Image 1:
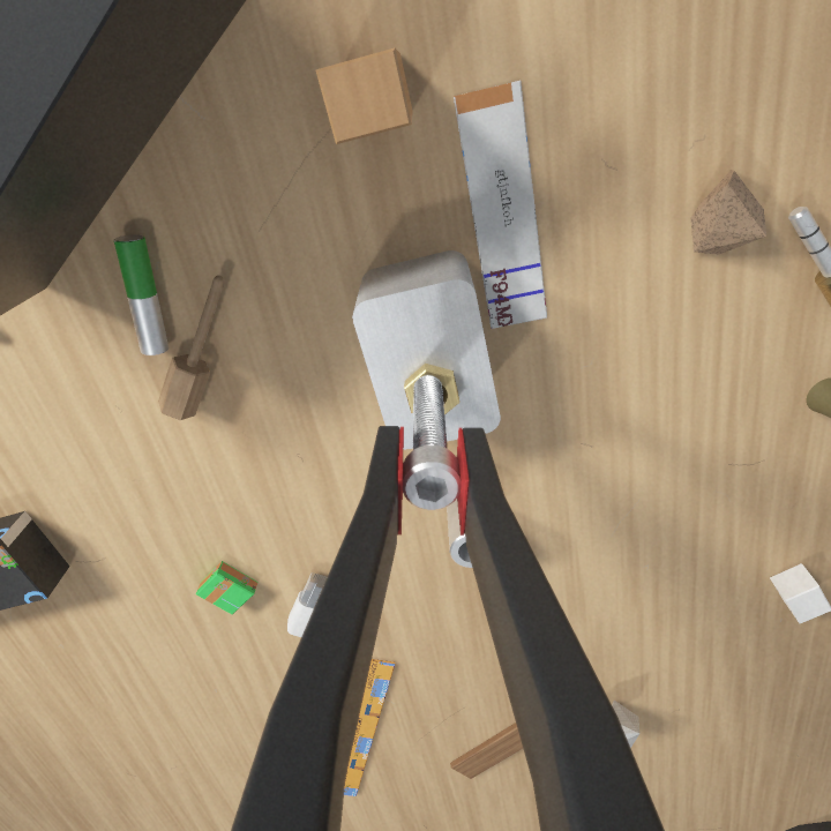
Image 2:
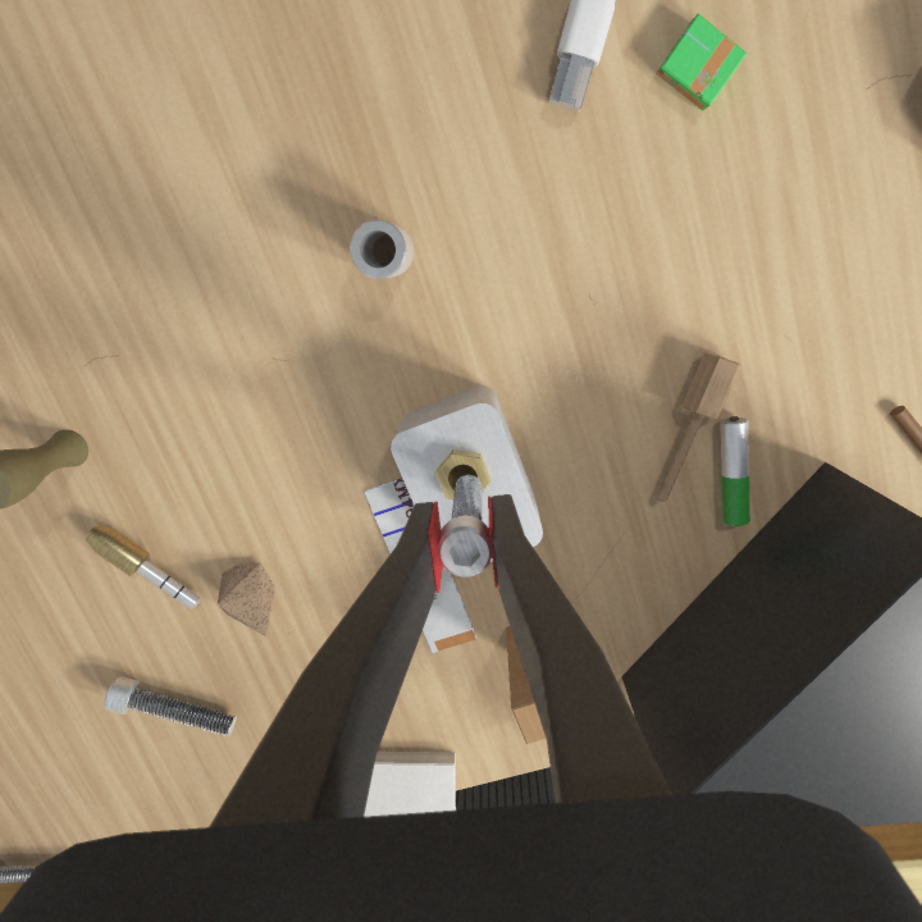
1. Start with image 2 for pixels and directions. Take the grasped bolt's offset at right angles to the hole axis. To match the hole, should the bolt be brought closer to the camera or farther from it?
Closer

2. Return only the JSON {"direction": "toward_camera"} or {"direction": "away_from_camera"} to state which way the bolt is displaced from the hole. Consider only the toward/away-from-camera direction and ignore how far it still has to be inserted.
{"direction": "away_from_camera"}

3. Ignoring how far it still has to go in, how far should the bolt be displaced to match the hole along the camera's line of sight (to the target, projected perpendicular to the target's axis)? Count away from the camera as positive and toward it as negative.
-3.0 mm

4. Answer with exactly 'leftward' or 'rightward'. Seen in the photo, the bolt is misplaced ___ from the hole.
rightward
